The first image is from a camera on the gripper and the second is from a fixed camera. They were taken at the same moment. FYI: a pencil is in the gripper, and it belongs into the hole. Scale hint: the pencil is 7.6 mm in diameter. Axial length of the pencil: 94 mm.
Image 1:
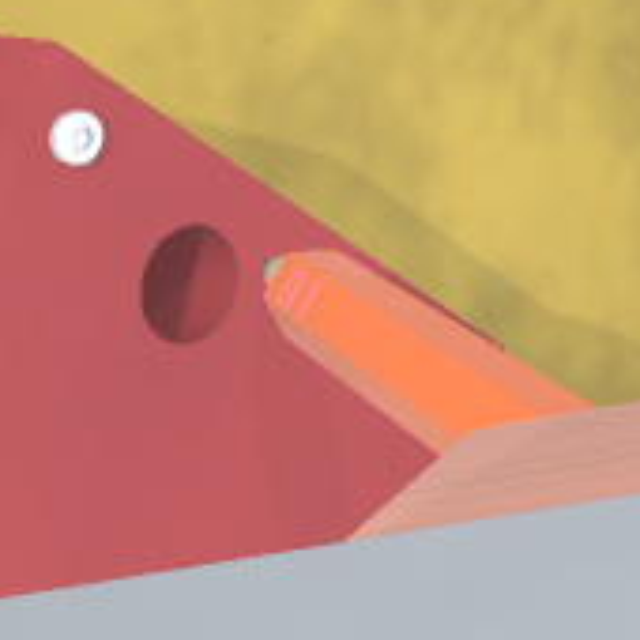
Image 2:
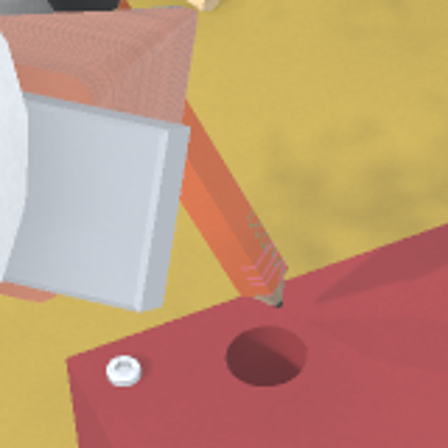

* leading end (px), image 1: (268, 264)
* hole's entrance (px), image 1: (190, 284)
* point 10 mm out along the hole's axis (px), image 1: (268, 300)
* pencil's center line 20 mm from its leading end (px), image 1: (348, 319)
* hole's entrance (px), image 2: (266, 356)
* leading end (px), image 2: (279, 305)
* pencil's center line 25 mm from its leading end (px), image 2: (228, 223)
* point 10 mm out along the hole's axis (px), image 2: (260, 300)
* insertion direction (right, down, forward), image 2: [0.12, 0.75, 0.65]
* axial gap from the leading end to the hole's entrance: 3.5 mm
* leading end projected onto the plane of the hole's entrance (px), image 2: (280, 324)
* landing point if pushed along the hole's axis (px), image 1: (241, 259)
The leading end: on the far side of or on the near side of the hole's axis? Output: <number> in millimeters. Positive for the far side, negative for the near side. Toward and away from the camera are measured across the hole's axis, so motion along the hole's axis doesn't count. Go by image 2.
4.9
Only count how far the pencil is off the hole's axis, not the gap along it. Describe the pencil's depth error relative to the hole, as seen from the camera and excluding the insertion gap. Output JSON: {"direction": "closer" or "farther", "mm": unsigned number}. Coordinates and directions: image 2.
{"direction": "farther", "mm": 4.9}
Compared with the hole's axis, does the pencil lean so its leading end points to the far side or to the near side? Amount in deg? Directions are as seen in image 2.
19 deg to the far side
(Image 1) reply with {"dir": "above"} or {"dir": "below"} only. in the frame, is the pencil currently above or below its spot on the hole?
{"dir": "above"}
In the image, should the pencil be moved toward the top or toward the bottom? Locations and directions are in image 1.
Bottom
